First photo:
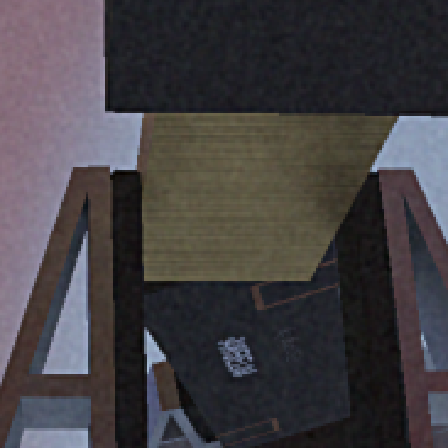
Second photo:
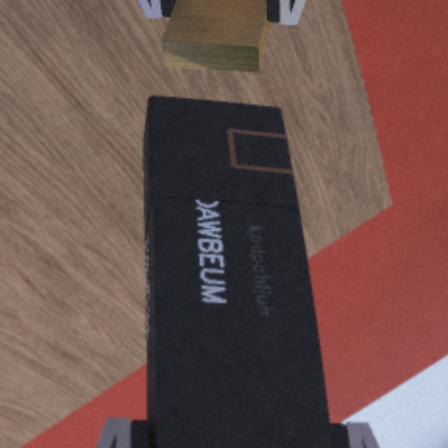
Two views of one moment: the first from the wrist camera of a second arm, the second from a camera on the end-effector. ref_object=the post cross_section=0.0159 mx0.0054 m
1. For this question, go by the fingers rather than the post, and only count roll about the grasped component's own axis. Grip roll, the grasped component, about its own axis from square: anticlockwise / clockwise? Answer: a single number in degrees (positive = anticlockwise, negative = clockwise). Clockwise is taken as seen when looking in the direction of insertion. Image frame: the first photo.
-4

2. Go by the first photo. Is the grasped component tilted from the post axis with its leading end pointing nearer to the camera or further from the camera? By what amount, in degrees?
nearer, 5 deg

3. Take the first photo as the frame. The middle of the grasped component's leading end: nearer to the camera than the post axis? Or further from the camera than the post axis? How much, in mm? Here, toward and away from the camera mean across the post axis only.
further, 6.9 mm

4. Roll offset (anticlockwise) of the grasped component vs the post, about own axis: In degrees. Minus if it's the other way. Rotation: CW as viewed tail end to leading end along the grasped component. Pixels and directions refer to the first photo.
-13

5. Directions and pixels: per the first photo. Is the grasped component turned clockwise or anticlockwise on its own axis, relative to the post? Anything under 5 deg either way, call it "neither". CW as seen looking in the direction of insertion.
clockwise

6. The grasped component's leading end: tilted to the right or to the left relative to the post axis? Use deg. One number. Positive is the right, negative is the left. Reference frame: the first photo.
-13

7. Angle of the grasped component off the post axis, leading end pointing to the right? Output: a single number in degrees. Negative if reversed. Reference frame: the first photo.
-13

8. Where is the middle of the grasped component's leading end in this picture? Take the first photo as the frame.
[216, 217]

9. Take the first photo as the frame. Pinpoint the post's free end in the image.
[219, 251]

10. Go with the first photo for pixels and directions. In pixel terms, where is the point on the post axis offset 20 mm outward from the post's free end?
[196, 319]

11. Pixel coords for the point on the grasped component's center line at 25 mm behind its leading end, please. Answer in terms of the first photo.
[243, 294]

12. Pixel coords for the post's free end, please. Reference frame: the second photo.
[210, 56]

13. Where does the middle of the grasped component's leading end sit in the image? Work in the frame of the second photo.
[211, 124]

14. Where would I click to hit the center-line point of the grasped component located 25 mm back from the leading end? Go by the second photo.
[222, 240]

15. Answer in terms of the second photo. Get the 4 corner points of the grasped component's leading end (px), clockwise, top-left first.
[148, 93], [282, 106], [268, 154], [142, 143]

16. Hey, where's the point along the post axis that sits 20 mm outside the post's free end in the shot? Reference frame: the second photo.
[187, 135]

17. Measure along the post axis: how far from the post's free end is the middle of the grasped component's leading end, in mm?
9.3 mm

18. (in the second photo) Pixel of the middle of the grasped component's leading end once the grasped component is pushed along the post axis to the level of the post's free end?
[220, 89]

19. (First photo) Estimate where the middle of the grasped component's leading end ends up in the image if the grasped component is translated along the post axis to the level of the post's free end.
[228, 178]

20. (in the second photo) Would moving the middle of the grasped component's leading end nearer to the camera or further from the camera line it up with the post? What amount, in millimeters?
nearer, 6.3 mm

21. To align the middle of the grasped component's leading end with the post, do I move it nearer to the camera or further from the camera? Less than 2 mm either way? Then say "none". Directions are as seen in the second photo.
nearer
